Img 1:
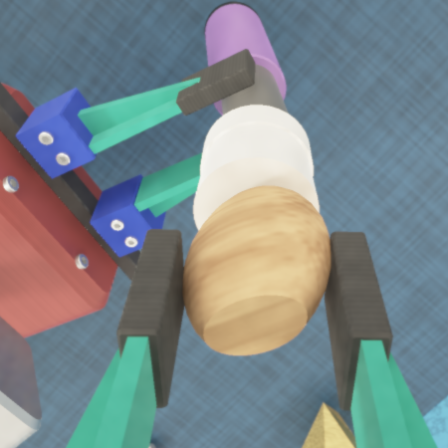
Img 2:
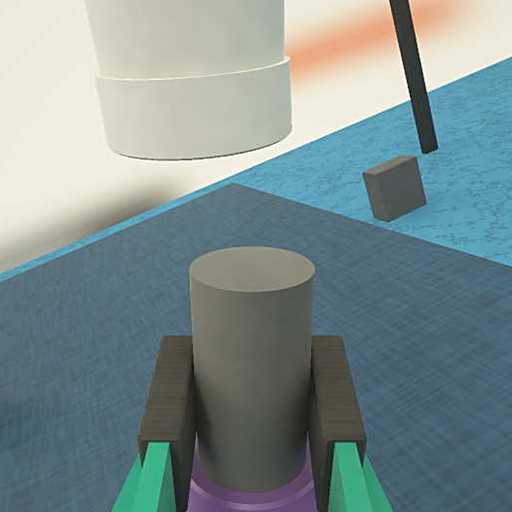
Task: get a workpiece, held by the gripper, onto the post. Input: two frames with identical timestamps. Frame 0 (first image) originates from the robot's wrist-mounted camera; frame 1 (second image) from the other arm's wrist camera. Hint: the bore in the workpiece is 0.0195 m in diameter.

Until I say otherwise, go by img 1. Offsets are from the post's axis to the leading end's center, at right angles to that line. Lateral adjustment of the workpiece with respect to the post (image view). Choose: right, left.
Right
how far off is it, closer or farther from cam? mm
closer, 7 mm
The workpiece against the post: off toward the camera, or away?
toward the camera
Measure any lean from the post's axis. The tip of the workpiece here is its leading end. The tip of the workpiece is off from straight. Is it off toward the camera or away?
away
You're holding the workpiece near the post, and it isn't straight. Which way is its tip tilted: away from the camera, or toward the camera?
away
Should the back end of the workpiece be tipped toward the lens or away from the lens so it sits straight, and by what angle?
Away from the lens, 2°
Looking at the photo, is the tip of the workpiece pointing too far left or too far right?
It's pointing too far right.
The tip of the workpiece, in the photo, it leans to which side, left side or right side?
right
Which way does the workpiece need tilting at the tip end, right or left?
Left
